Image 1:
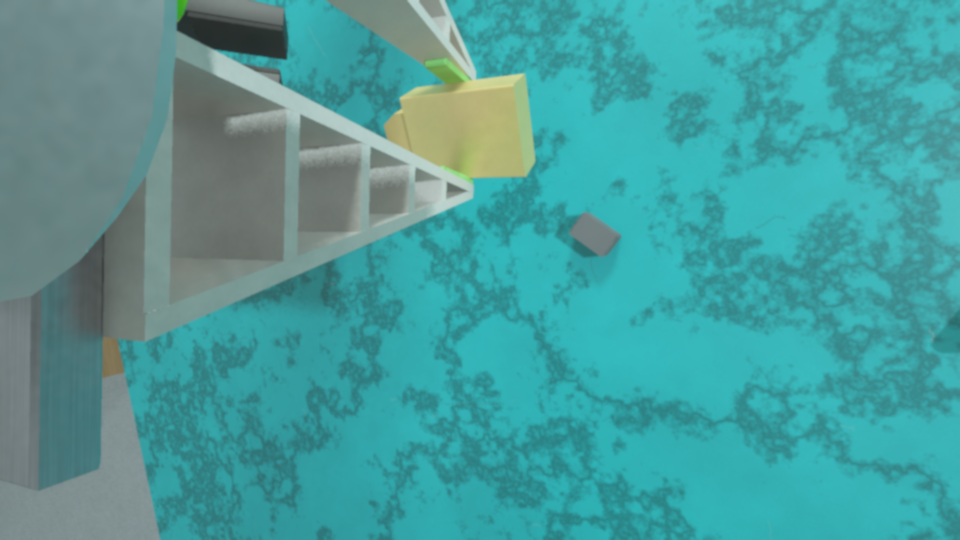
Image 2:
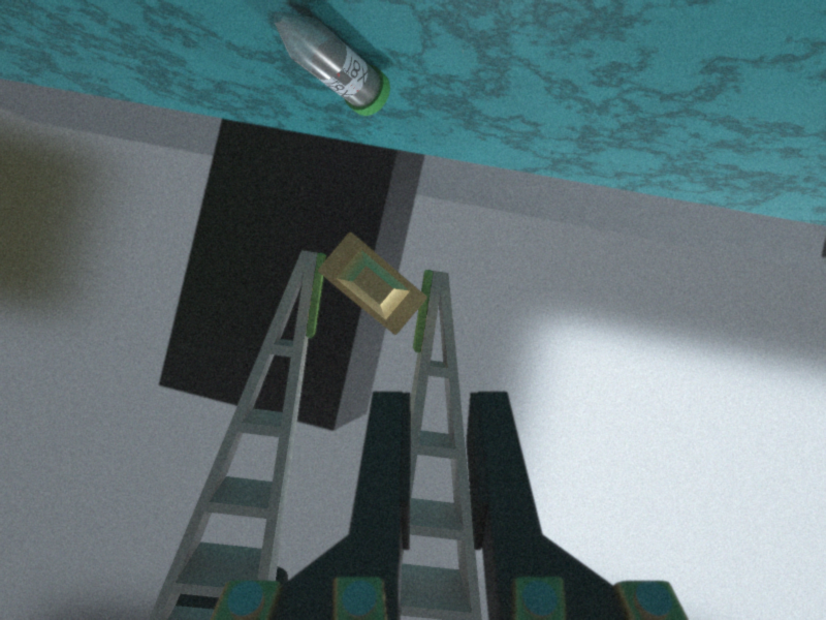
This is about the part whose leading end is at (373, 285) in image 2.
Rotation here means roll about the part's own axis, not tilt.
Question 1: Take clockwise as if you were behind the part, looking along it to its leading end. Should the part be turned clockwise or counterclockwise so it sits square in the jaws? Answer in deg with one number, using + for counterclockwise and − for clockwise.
-32
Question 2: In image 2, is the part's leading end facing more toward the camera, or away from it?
Toward
